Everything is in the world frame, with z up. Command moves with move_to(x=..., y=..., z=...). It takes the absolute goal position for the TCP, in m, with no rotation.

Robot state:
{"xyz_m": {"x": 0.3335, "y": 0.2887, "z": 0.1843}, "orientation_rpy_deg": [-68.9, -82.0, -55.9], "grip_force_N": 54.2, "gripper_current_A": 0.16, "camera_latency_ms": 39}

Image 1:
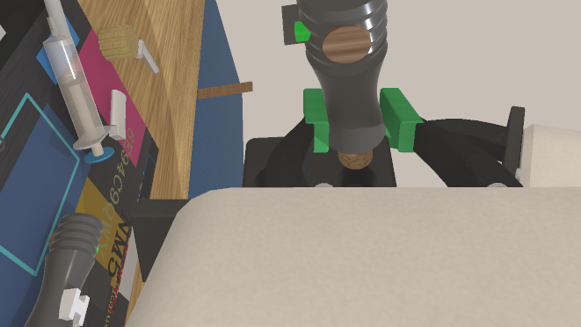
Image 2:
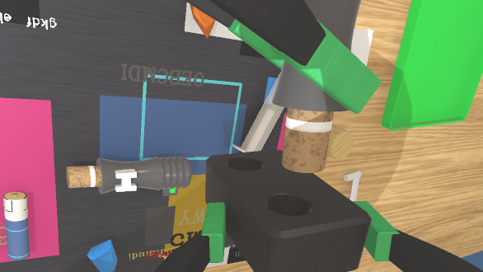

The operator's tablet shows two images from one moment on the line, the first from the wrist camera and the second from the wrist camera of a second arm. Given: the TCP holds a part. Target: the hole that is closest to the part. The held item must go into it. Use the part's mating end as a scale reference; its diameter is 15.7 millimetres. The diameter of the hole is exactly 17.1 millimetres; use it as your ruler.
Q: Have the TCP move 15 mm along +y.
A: move_to(x=0.3335, y=0.3037, z=0.1843)
